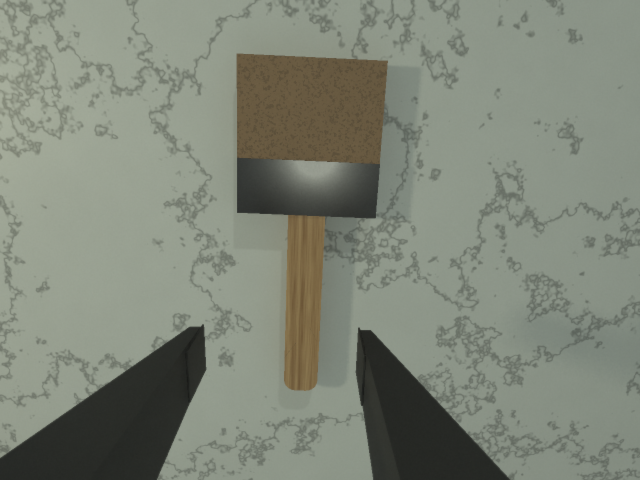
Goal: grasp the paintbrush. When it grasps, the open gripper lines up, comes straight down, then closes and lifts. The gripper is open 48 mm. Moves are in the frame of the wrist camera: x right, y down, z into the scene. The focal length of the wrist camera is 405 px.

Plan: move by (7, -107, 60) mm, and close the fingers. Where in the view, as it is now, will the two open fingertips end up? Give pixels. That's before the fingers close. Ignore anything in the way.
(257, 83) and (360, 86)

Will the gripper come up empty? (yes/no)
yes

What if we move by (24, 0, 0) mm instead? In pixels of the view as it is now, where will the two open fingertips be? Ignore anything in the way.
(281, 347) and (432, 350)
